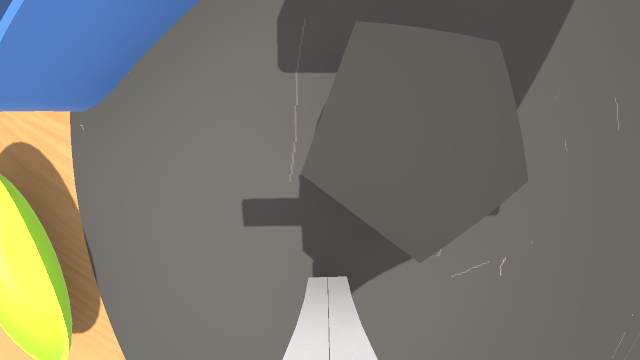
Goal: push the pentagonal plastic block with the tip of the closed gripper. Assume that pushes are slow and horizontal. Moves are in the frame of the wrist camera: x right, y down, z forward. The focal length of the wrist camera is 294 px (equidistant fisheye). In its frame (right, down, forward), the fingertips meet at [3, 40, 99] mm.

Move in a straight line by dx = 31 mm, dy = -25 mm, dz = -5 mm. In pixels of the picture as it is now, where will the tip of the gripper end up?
[422, 222]

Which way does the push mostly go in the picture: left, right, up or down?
right

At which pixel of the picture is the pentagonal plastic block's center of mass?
[417, 134]

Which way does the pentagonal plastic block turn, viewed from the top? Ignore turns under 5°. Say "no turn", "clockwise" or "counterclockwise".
counterclockwise
